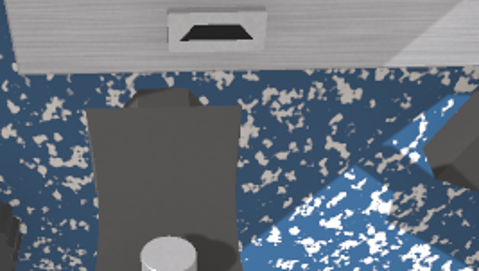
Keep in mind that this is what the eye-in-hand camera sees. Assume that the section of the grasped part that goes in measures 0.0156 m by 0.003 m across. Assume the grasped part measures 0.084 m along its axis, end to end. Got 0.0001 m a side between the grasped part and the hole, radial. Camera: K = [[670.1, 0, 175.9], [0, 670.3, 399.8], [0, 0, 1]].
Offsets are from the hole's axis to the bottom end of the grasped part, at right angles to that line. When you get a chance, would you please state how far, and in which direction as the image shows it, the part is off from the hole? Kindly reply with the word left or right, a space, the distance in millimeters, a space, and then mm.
left 11.9 mm

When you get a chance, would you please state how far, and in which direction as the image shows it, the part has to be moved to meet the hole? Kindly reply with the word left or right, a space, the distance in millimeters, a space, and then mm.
right 11.9 mm

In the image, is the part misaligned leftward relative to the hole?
Yes
